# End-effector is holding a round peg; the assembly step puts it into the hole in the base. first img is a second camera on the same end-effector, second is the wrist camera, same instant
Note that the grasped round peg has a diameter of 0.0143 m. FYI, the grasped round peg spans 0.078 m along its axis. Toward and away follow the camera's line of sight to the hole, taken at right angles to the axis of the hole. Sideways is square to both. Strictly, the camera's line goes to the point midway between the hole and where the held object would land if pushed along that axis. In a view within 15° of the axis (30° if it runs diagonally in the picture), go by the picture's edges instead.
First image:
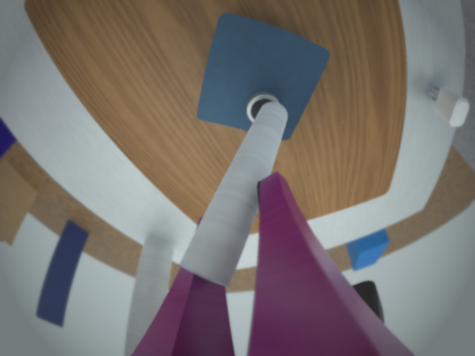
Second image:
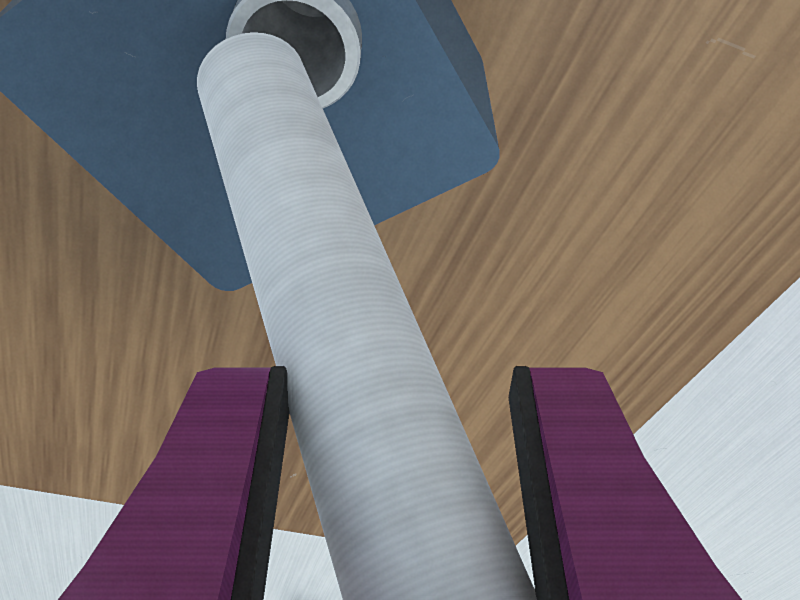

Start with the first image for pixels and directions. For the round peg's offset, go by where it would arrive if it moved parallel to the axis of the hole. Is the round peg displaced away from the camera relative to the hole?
No
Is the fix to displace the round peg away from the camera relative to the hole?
Yes
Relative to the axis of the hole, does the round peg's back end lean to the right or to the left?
Left
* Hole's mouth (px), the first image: (264, 111)
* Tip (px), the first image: (273, 114)
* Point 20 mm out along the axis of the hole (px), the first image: (269, 129)
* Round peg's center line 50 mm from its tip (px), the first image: (239, 195)
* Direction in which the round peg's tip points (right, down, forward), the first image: [0.35, -0.74, 0.57]
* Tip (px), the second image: (252, 81)
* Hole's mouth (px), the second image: (293, 53)
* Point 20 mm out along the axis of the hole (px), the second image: (275, 127)
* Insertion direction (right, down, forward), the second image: [0.00, -0.71, 0.71]
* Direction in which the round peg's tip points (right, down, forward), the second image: [-0.33, -0.77, 0.55]
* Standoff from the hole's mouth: 10 mm
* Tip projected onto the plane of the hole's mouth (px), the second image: (262, 49)
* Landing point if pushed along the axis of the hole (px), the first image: (270, 107)
